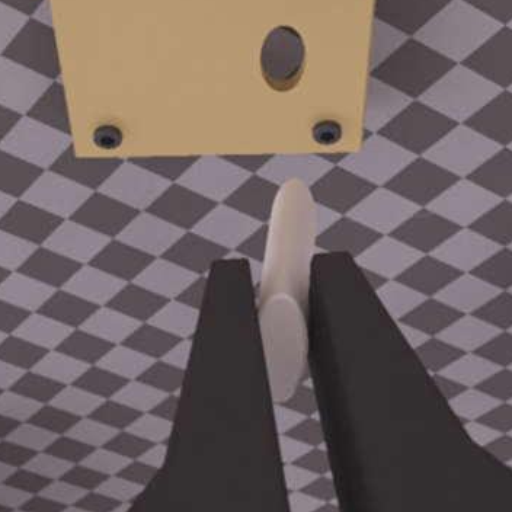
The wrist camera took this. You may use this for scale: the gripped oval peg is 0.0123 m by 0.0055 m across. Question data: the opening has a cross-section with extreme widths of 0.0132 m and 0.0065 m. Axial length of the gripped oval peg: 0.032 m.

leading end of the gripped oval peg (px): (293, 223)
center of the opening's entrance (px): (282, 59)
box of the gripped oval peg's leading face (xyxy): [270, 178, 315, 267]
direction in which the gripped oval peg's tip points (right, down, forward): [0.15, -0.29, 0.95]
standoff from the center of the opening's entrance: 28.2 mm
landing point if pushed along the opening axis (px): (283, 63)
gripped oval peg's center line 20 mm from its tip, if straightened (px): (301, 364)
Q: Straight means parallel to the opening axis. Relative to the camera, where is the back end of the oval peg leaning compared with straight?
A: Toward the camera
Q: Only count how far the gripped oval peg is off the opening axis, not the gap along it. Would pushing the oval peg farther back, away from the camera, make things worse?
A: Yes
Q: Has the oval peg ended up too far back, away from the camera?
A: Yes
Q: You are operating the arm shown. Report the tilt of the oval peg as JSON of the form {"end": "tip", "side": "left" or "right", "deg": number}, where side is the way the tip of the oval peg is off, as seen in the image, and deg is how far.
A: {"end": "tip", "side": "right", "deg": 4}
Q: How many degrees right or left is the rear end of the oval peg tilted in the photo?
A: 4° left.
